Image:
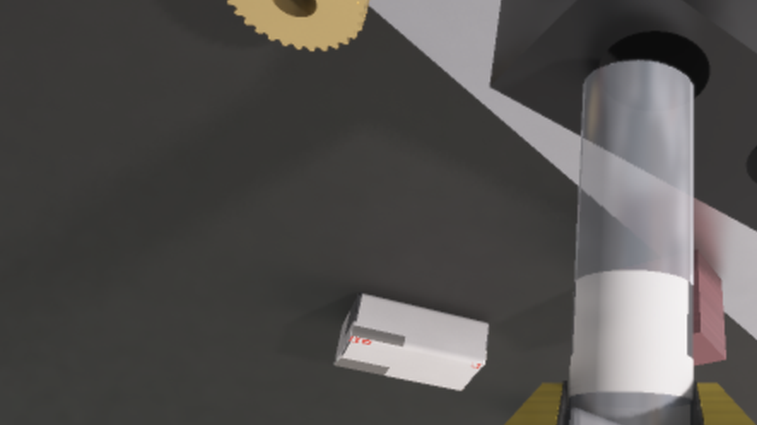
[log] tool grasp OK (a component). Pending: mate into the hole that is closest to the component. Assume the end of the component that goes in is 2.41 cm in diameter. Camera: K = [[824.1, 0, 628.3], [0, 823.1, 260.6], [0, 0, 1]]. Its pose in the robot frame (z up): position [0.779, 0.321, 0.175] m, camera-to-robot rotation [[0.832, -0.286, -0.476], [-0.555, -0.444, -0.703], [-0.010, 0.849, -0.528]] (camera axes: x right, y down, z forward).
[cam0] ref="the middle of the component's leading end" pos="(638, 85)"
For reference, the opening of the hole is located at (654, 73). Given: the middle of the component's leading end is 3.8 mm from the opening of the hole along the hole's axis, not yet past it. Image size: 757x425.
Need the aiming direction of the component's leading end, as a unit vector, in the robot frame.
[0.15, 0.20, -0.97]
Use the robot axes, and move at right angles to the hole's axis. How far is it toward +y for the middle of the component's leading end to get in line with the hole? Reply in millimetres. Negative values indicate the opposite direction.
-2.0
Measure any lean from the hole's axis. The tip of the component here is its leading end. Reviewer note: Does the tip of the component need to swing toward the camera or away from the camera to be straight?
The tip needs to swing 15° away from the camera.
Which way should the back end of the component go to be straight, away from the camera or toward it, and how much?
Toward the camera, 15 degrees.
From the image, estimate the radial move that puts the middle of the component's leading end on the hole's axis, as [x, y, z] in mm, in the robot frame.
[2.9, -2.0, 0.0]
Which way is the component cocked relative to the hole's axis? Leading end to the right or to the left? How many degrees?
right, 1 degree
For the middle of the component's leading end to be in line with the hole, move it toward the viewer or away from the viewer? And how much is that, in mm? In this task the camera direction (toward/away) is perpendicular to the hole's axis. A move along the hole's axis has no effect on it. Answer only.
away, 0.1 mm
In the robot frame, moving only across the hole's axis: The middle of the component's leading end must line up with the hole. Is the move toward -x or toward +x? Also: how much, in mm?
+x, 2.9 mm
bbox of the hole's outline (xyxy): [598, 30, 709, 111]
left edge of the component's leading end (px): (589, 85)
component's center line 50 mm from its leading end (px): (633, 307)
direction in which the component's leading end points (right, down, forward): [0.02, -0.96, 0.30]
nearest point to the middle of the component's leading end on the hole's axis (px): (654, 86)
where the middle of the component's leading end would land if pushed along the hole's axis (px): (638, 73)
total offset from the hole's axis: 3.5 mm
